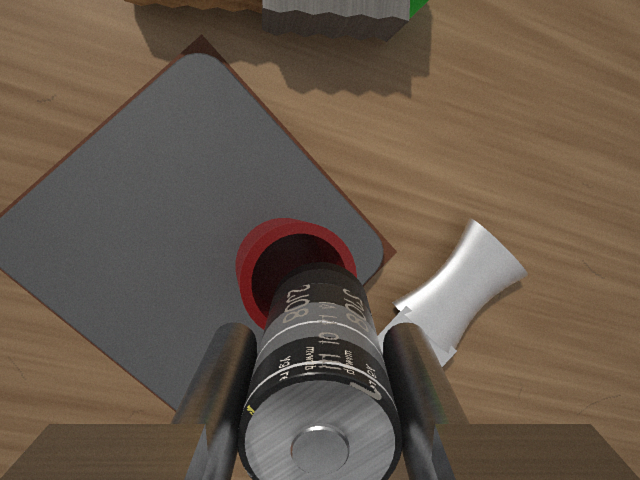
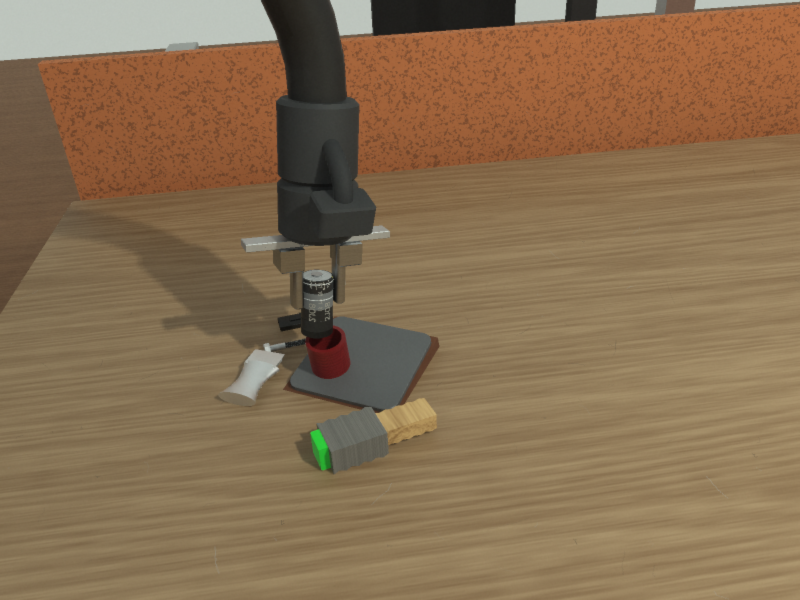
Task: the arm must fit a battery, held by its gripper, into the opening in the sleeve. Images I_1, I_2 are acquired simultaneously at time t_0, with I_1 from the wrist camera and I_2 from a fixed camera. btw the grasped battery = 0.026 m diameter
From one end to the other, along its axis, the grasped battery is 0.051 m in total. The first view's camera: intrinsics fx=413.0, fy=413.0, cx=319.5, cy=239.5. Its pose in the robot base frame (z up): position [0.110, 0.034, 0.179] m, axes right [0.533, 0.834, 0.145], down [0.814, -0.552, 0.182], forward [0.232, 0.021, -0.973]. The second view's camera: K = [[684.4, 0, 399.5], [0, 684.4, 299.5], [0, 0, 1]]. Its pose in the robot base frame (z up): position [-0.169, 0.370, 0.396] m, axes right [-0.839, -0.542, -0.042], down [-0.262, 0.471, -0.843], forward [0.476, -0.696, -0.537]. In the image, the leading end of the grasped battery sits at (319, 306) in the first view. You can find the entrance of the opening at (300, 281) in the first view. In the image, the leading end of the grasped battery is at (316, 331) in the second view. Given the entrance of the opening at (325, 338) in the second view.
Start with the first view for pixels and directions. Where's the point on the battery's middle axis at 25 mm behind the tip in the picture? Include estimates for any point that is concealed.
(319, 357)
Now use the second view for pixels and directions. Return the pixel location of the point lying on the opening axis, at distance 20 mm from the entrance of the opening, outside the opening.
(321, 320)
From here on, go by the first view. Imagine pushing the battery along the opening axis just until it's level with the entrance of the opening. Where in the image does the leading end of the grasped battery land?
(315, 302)
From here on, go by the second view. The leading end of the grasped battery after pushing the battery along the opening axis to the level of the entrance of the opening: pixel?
(317, 336)
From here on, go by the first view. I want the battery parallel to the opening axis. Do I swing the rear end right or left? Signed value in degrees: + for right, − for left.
+13
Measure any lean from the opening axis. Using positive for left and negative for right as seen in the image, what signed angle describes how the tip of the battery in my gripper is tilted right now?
-13°
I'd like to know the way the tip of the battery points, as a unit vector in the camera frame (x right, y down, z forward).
[0.00, -0.28, 0.96]
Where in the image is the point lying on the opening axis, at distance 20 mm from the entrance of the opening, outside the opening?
(316, 298)
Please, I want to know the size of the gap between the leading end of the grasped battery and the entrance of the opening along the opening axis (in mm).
5
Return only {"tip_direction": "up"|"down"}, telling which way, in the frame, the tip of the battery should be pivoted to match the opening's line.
{"tip_direction": "down"}
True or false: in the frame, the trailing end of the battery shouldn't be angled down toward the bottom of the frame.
True
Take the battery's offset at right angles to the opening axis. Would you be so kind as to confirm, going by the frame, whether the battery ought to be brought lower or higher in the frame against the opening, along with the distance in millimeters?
Higher, 6 mm
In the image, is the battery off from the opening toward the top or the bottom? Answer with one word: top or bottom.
bottom
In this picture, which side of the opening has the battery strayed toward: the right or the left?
It has strayed toward the right.
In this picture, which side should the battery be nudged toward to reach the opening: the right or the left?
It should be nudged toward the left.
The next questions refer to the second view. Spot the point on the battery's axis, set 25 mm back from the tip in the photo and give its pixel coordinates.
(316, 303)
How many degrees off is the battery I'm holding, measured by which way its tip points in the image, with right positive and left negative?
-11°
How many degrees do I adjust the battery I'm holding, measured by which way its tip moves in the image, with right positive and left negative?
11°
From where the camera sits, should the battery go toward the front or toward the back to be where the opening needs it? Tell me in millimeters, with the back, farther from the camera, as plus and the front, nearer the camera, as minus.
-5 mm
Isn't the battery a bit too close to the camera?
No
